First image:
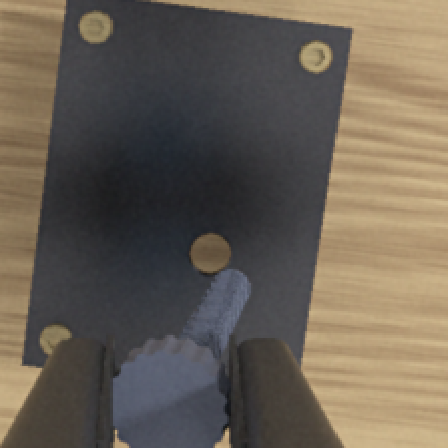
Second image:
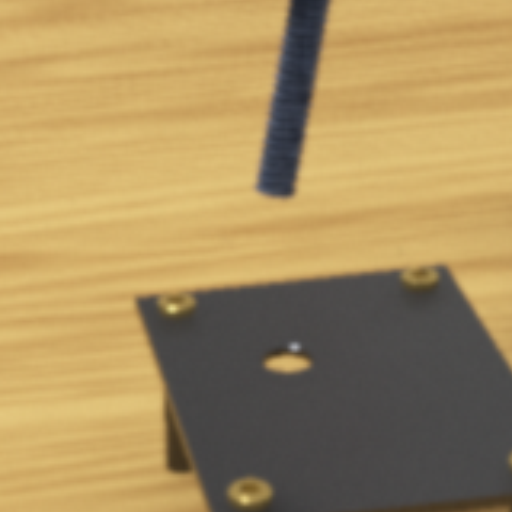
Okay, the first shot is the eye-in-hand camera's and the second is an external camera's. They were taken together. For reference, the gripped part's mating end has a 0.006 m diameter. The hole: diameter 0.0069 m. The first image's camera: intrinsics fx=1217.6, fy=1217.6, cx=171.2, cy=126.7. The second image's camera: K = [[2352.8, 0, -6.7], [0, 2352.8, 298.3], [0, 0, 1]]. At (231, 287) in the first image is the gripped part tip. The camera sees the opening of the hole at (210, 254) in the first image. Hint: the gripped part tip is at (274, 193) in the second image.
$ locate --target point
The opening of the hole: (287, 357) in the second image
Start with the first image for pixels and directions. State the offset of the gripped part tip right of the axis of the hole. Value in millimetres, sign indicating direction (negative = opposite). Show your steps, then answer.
Tip at (231, 287), hole at (210, 254)
Gap along the axis ≈ 26.6 mm
Pushed straight in, it lands at (223, 248)
Its miss has a component of 12.4 px right
Scale that way ≈ 5.86 px/mm
Offset = 12.4 / 5.86 = 2.1 mm
Final answer: 2.1
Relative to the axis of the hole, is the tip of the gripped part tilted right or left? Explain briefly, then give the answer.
Tip at (231, 287)
30 mm back along its center line: (190, 364)
If it were straight, that would be at (244, 347)
The difference has a component of 53.7 px left
At about 8.02 px/mm, that's 53.7 / 8.02 = 6.7 mm
Its rear end leans asin(6.7 / 30) = 13° that way, so its tip points right
Final answer: right
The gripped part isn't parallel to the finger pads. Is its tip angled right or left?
right
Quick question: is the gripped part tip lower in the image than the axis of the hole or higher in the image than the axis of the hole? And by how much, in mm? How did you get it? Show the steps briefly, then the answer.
Tip at (231, 287), hole at (210, 254)
Gap along the axis ≈ 26.6 mm
Pushed straight in, it lands at (223, 248)
Its miss has a component of 6.5 px up in the image
Scale that way ≈ 5.75 px/mm
Offset = 6.5 / 5.75 = 1.1 mm
Final answer: higher, 1.1 mm
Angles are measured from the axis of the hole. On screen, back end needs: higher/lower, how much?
Higher, 5°
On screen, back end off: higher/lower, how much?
Lower, 5°
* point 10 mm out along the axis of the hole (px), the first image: (212, 268)
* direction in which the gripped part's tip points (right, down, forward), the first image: [0.22, -0.20, 0.96]
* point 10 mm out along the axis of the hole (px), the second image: (287, 295)
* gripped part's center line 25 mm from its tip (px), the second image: (307, 14)
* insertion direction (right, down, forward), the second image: [0.06, 0.89, 0.46]
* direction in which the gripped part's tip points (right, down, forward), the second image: [-0.14, 0.93, 0.33]
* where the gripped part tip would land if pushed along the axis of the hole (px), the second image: (276, 363)
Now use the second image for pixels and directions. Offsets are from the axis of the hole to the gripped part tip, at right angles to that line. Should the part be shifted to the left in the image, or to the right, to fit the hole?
It should be shifted to the right.
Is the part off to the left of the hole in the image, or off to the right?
It's off to the left.
